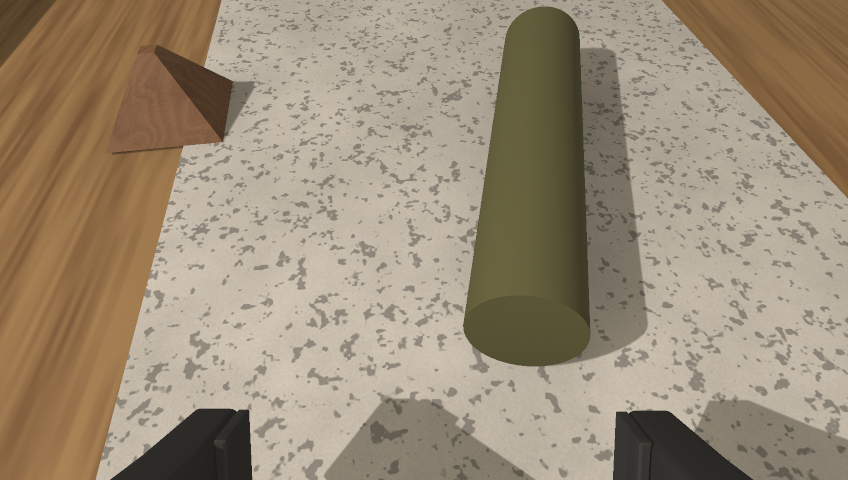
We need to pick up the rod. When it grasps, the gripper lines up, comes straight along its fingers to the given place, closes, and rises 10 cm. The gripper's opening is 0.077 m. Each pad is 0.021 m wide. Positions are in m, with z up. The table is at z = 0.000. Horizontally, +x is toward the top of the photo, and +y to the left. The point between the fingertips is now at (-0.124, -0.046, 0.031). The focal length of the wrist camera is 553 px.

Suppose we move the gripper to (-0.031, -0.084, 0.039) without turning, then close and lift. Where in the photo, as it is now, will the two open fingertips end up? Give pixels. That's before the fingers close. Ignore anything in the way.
(428, 148) and (673, 147)

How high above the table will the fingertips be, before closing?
0.039 m

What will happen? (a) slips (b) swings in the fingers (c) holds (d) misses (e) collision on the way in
a

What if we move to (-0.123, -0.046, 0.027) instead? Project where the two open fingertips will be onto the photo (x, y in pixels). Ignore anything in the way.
(257, 455) and (607, 457)

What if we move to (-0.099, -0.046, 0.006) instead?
(292, 398) and (570, 399)

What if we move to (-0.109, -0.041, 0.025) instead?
(252, 402) and (572, 403)

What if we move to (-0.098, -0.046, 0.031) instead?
(274, 347) and (588, 348)

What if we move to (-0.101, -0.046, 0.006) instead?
(291, 404) and (571, 405)

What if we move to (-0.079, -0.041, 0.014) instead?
(283, 321) and (548, 321)
